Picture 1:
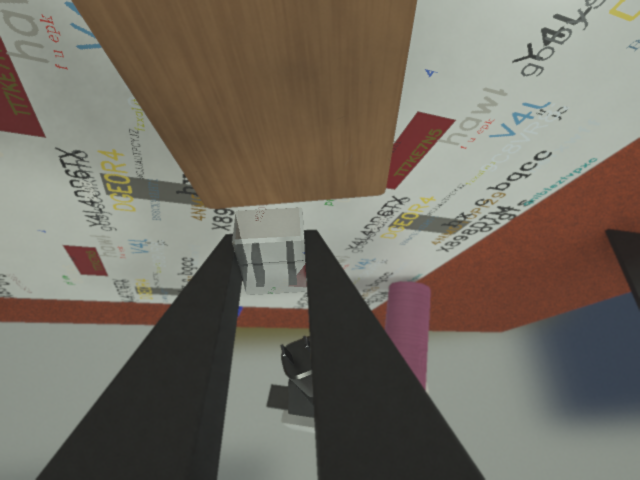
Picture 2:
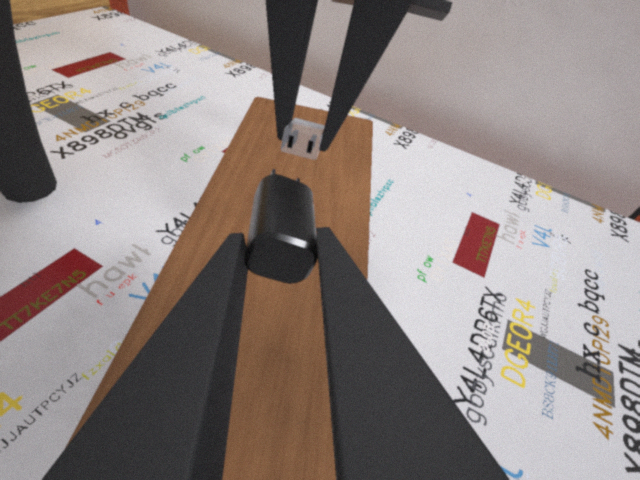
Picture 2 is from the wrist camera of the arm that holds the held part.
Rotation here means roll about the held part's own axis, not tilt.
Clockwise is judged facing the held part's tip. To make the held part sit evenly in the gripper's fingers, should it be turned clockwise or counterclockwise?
clockwise
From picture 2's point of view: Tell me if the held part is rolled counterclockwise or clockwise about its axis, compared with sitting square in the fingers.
clockwise
